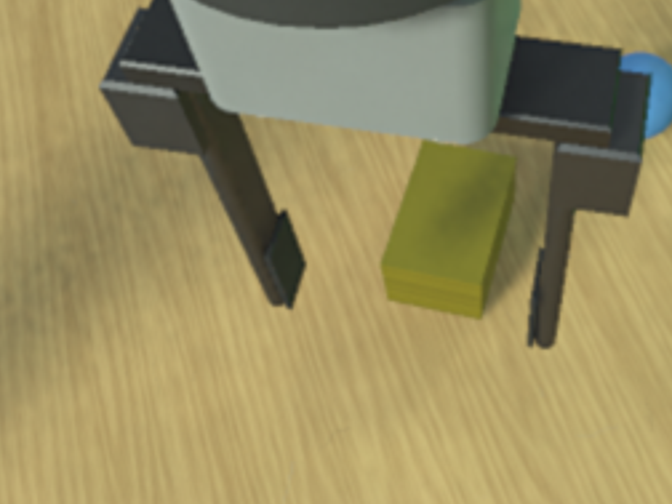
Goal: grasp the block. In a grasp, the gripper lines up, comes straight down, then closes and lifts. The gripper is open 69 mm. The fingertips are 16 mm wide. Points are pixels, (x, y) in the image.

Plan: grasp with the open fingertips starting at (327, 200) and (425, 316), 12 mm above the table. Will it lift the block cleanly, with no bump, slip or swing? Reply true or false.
false
